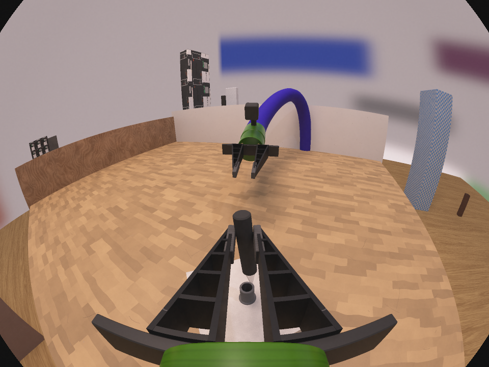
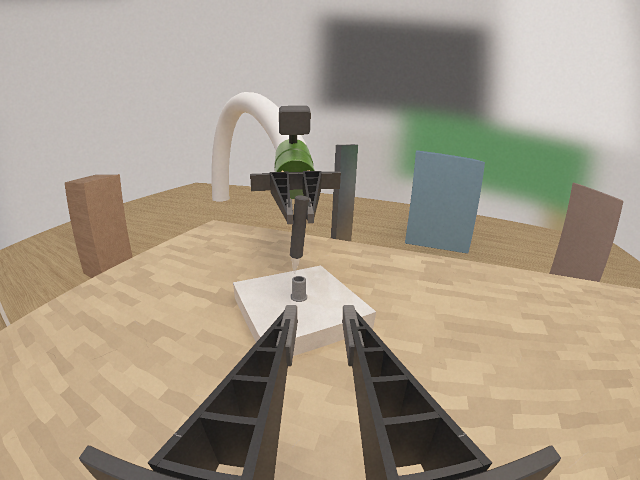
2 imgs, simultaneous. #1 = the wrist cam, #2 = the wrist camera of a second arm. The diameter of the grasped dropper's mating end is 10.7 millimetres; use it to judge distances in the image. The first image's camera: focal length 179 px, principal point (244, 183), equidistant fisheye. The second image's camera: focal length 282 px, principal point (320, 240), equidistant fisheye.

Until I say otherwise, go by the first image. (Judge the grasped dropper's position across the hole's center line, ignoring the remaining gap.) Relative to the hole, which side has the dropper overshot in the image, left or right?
Right
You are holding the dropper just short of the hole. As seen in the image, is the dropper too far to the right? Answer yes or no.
Yes
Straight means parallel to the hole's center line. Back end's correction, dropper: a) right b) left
a
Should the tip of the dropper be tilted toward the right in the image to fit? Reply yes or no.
no
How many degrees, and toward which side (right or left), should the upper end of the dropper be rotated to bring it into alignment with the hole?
4.3° to the right
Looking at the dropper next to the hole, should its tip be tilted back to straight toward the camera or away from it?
Its tip should be tilted back away from the camera.
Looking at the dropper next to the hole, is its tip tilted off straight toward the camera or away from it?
Its tip is tilted off toward the camera.
